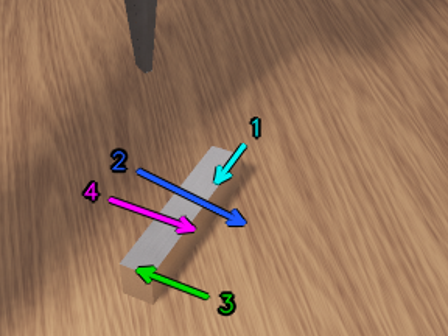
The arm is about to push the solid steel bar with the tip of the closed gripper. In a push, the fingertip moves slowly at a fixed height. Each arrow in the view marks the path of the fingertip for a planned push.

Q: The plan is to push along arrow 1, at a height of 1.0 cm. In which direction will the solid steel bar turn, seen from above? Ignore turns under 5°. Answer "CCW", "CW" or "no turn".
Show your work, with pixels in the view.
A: The push goes from (243, 146) to (217, 181).
In the view, it goes mostly down.
The center of mass is at (184, 221).
The push's line passes through the center of mass.
Pushing down, through the center of mass, slides it with almost no turn.
Answer: no turn
